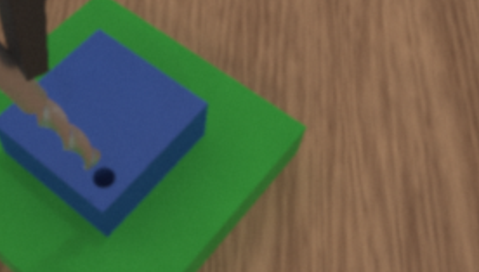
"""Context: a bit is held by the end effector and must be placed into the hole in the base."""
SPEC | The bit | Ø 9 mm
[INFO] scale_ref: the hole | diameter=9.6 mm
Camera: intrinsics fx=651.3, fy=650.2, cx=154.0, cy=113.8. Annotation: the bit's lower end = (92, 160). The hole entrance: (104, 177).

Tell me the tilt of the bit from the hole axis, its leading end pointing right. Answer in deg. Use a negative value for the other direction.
14

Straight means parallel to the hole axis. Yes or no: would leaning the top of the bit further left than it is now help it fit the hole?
no

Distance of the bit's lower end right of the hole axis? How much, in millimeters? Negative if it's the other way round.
-3

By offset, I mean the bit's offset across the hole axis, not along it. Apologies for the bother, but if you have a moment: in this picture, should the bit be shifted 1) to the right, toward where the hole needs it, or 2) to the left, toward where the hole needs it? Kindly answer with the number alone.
1

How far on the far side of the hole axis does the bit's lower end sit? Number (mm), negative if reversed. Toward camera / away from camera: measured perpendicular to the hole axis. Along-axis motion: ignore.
-6

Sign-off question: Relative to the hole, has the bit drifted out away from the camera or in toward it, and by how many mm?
In toward the camera, 6 mm

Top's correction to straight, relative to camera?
6° away from the camera.

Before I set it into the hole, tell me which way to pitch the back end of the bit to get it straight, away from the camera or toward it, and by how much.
Away from the camera by 6°

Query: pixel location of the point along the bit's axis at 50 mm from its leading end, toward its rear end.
(41, 108)

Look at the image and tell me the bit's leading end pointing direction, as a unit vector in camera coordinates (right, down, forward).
[0.23, 0.38, 0.89]

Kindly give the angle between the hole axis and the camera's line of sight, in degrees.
27 degrees

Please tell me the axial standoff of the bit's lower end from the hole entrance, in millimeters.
28 mm

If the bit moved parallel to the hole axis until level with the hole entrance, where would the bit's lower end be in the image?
(98, 192)

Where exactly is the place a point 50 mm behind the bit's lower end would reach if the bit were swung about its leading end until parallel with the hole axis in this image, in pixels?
(77, 85)
